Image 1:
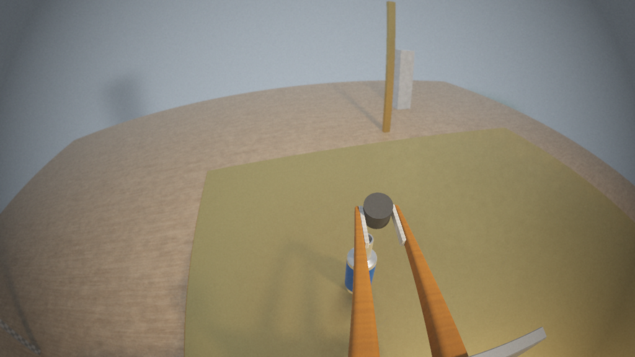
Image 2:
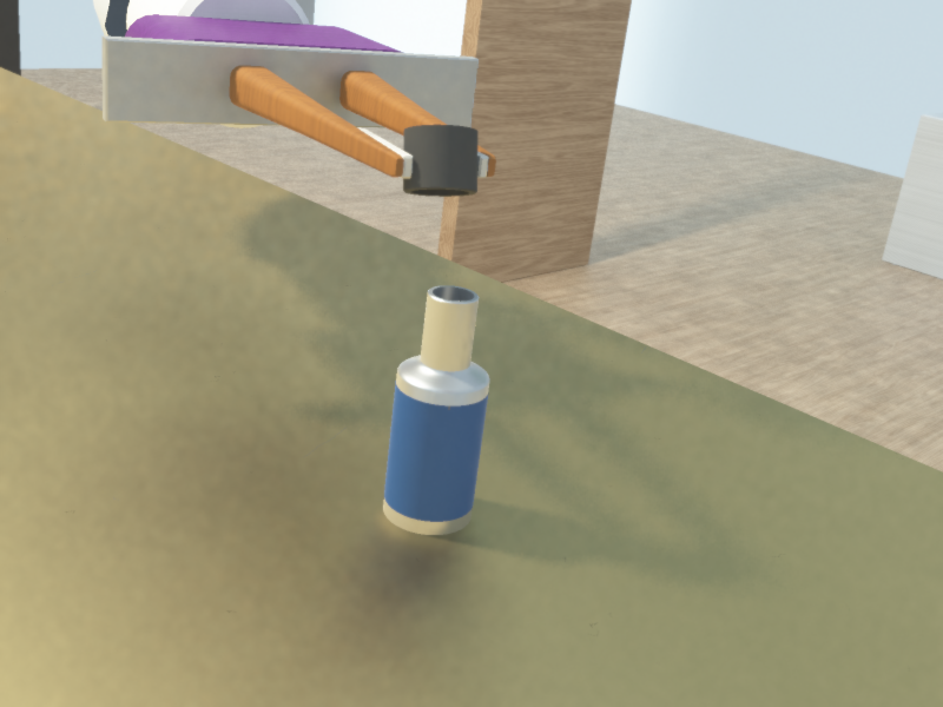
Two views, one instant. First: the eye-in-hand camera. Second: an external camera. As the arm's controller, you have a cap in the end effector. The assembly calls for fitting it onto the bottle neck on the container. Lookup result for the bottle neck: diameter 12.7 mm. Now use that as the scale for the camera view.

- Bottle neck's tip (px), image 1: [364, 238]
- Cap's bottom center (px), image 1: [376, 216]
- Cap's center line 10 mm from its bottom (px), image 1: [377, 209]
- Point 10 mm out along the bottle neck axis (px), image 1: [366, 228]
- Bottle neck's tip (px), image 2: [453, 293]
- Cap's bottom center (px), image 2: [440, 192]
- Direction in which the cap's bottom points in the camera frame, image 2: [-0.01, 1.00, 0.02]
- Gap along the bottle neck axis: 24.5 mm
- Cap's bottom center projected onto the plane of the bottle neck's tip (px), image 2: [429, 289]
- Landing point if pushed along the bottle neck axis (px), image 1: [372, 242]

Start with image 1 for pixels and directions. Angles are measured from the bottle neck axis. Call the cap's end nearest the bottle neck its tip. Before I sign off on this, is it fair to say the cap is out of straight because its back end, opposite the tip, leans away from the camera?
No

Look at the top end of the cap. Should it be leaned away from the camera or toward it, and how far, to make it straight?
Away from the camera, 21 degrees

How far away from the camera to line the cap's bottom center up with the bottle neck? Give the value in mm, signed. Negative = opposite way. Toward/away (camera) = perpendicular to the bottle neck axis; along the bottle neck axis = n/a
+2.7

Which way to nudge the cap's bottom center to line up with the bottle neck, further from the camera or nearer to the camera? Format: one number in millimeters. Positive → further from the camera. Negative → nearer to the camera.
+2.7

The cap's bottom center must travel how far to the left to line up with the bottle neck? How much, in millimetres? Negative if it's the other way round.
+5.5

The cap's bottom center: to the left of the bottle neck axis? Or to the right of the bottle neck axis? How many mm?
5.5 mm right

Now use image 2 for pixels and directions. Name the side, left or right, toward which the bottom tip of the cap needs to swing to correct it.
left

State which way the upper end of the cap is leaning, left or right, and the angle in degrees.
Left, 6 degrees
